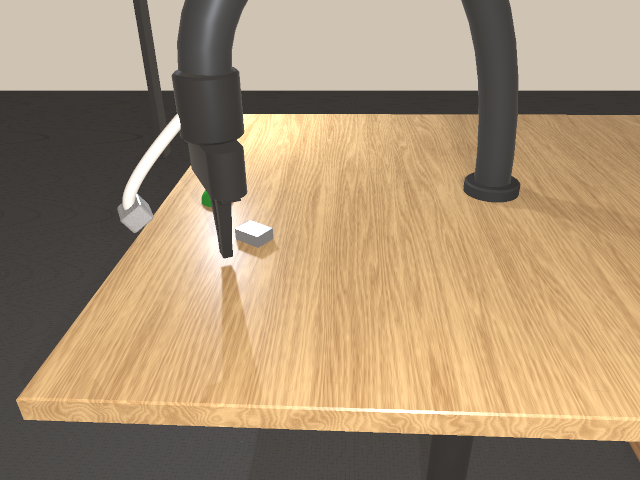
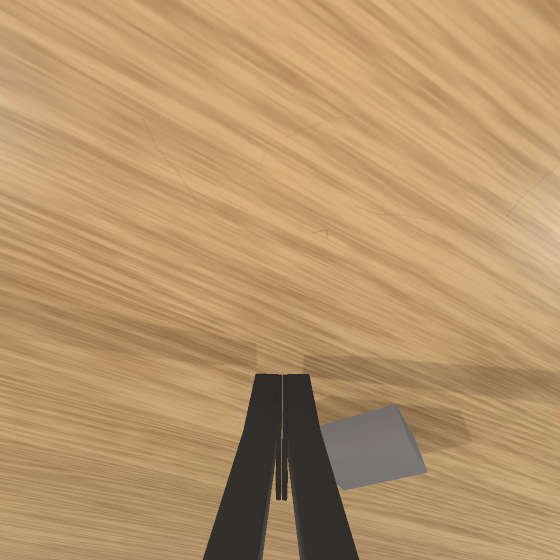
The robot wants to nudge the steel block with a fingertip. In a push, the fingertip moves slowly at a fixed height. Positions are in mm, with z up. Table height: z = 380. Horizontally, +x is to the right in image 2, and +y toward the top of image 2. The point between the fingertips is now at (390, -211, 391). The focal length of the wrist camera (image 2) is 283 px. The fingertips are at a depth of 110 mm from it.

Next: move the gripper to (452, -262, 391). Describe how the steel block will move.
It slides, and turns clockwise by about 45° (seen from above).

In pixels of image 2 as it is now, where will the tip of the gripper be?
(409, 453)

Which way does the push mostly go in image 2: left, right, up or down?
right

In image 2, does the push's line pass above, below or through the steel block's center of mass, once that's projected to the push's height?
Above it
